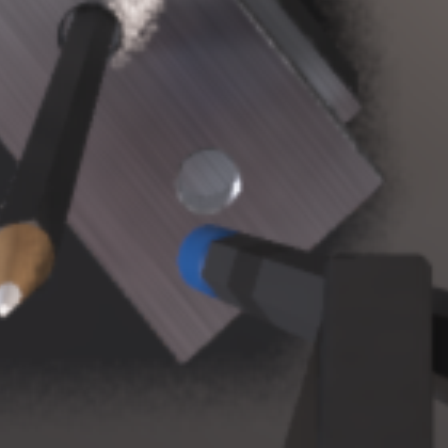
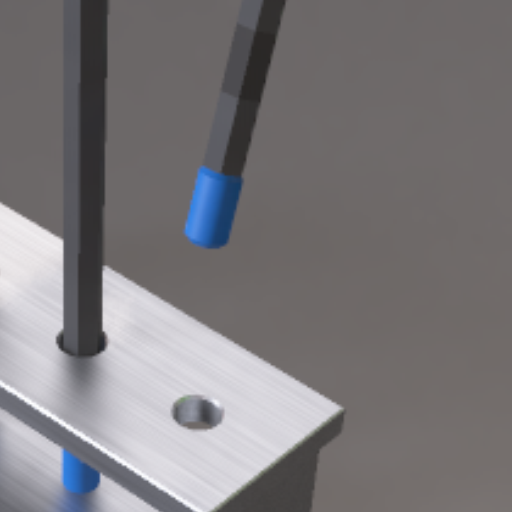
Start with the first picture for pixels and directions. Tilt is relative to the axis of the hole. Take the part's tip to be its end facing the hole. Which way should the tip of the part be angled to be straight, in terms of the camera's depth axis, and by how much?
Toward the camera, 16°
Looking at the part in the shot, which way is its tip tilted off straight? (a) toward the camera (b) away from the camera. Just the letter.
b
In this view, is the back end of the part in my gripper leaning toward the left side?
No
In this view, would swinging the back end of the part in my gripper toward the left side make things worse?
No
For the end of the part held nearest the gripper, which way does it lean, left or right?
right
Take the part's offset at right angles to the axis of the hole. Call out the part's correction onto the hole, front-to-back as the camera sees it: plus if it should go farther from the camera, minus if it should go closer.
+3 mm
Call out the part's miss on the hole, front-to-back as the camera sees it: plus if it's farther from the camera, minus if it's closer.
-3 mm
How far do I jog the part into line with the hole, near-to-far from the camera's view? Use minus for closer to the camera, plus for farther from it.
+3 mm
